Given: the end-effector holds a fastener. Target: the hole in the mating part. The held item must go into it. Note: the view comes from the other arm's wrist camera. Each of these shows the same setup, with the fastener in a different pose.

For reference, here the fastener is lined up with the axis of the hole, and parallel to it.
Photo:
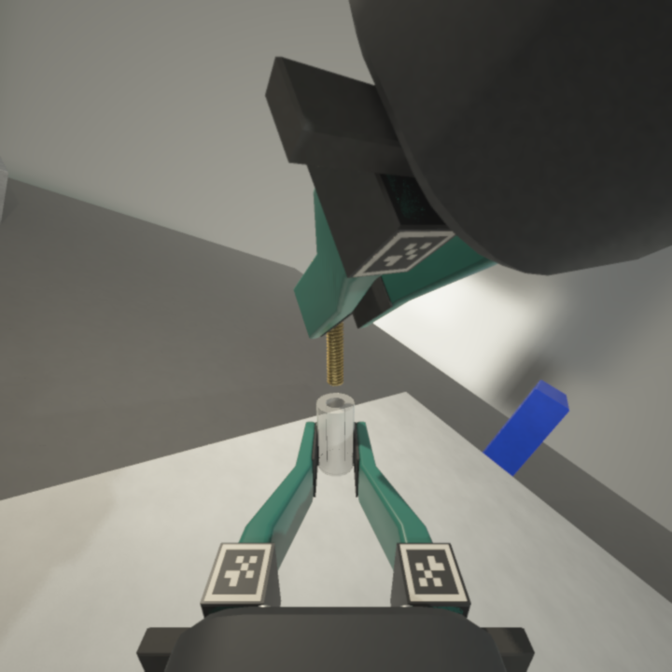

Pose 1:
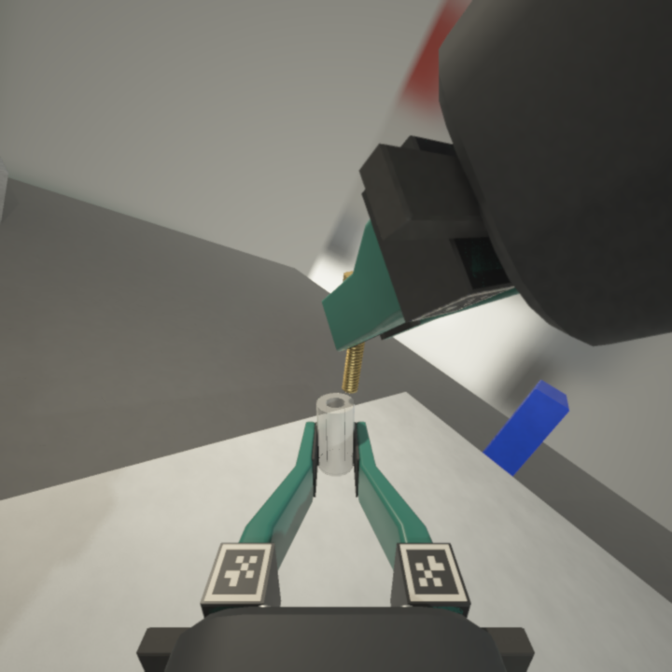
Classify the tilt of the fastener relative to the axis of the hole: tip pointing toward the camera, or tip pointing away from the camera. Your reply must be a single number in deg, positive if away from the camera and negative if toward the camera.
5

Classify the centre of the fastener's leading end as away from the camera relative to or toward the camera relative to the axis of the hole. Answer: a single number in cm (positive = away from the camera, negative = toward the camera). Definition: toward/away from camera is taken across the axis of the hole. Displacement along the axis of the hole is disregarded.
0.4

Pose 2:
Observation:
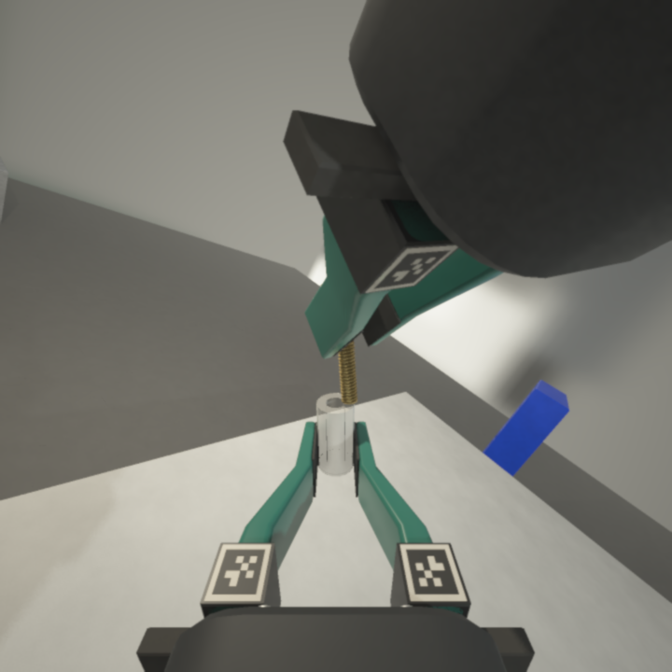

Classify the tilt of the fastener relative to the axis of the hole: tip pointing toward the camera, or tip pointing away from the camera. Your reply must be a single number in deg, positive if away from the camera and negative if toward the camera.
-5

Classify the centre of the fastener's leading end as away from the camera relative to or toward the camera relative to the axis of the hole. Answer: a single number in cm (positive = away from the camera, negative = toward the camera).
-0.1

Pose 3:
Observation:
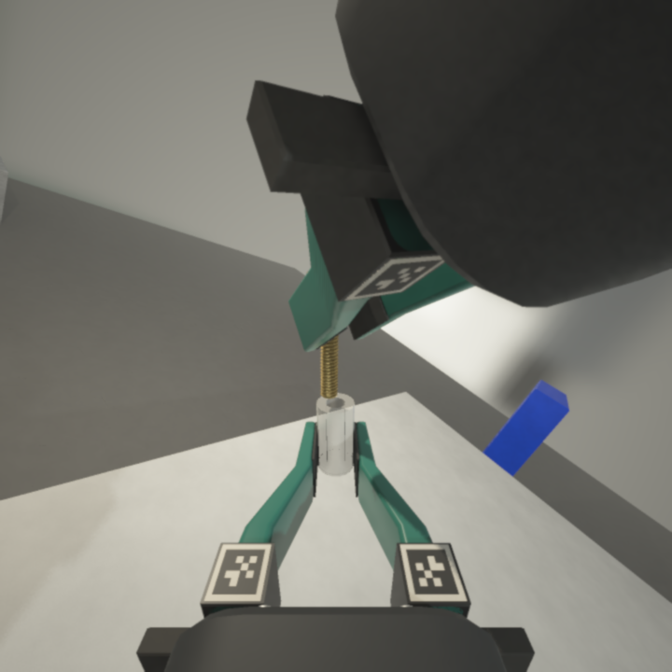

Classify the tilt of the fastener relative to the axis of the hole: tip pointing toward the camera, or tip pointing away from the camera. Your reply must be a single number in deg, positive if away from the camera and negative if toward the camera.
-1

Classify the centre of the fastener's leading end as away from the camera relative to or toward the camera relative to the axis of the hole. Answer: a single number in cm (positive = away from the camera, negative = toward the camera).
-0.5

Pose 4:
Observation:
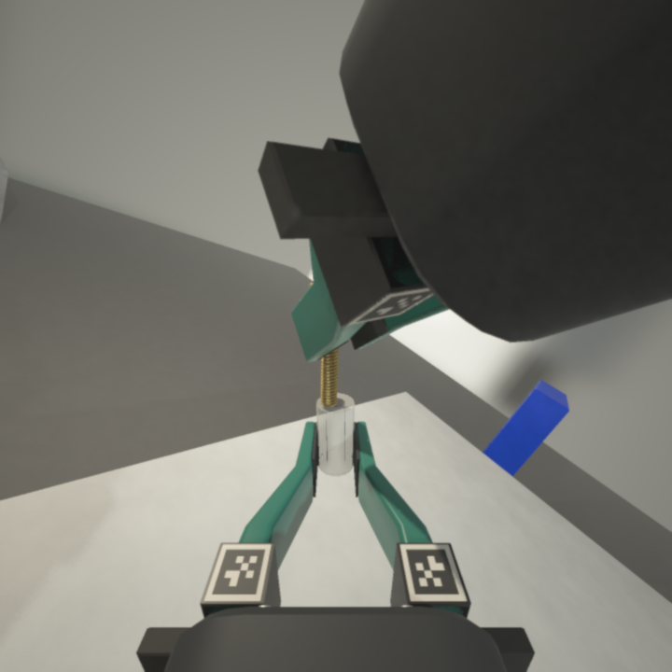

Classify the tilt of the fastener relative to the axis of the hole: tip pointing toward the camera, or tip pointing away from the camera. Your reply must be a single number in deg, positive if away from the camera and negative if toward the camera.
-1

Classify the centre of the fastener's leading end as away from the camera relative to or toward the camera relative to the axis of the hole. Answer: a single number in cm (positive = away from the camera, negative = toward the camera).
-0.3

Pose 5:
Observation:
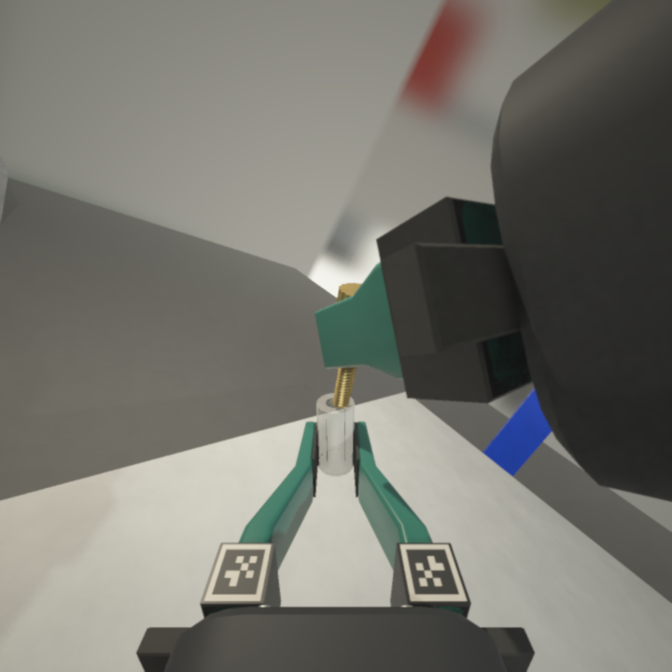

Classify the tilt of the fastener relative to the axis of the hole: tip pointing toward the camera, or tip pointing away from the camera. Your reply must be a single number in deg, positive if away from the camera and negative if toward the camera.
8

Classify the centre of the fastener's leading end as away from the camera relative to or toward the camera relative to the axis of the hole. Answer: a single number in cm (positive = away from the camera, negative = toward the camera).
-0.4

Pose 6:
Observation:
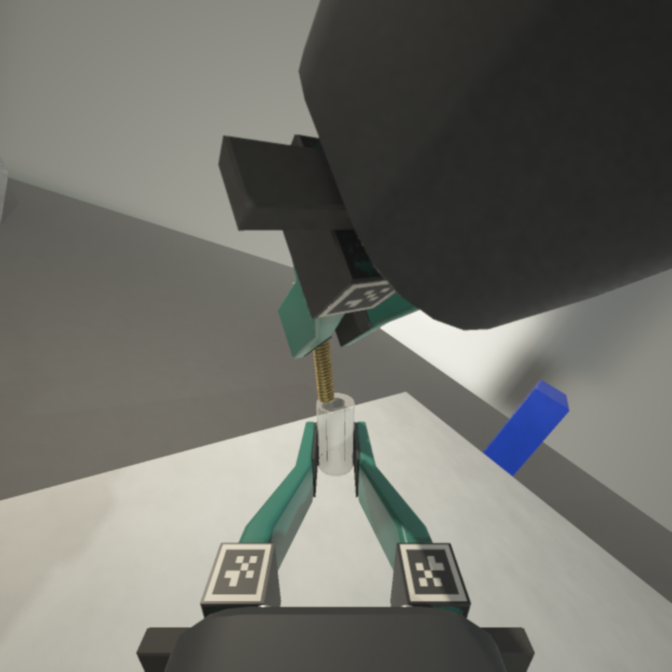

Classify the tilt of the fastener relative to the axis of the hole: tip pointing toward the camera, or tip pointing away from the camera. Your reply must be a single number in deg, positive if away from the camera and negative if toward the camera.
-2

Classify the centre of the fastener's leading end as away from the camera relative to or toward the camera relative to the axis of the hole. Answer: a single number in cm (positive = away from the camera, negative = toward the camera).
-0.1

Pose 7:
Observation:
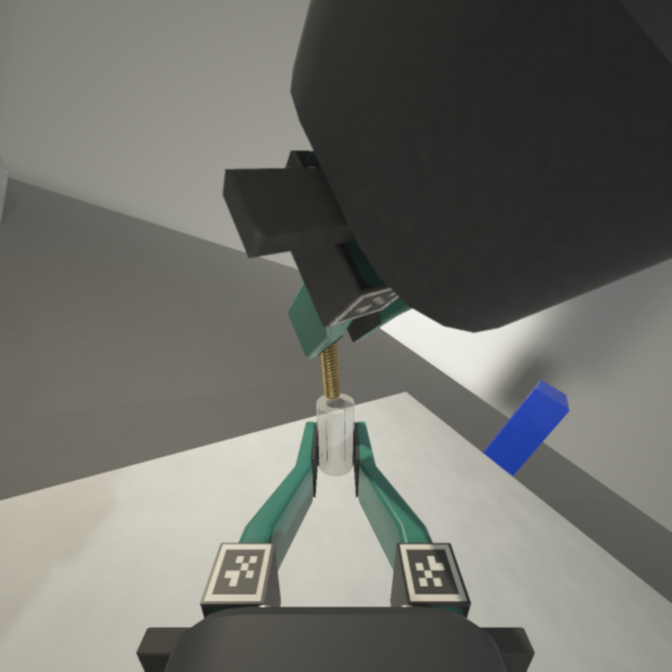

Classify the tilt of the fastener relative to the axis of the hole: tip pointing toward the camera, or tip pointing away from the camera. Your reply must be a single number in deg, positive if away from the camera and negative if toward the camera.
2

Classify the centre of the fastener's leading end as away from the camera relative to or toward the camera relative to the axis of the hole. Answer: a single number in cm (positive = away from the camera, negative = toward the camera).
0.3
